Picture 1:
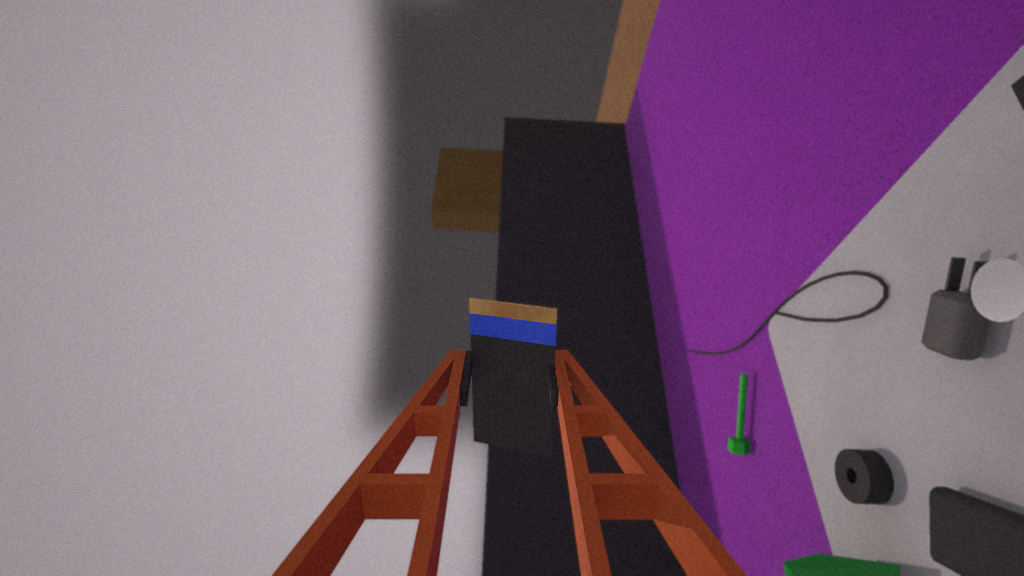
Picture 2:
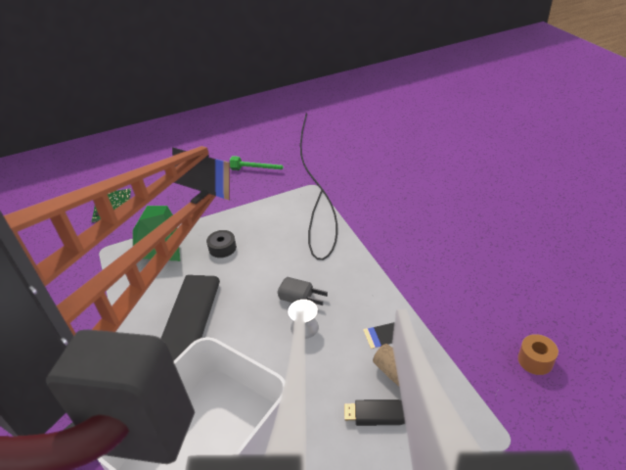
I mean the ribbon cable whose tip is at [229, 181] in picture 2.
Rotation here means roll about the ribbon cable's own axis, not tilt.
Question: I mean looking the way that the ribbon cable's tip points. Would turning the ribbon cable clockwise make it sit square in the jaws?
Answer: yes
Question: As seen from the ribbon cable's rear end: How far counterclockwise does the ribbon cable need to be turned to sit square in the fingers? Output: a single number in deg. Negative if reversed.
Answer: -17
